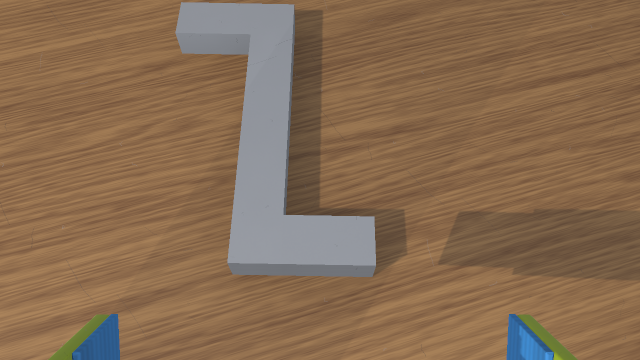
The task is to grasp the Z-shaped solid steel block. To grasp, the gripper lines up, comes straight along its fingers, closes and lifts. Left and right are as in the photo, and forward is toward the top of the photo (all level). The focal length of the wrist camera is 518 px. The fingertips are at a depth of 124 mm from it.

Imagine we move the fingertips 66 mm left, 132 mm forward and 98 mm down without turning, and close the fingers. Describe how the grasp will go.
A finger hits the Z-shaped solid steel block on the way in.

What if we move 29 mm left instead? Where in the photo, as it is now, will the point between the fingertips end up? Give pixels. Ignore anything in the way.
[191, 357]

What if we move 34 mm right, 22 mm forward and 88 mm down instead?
[398, 335]
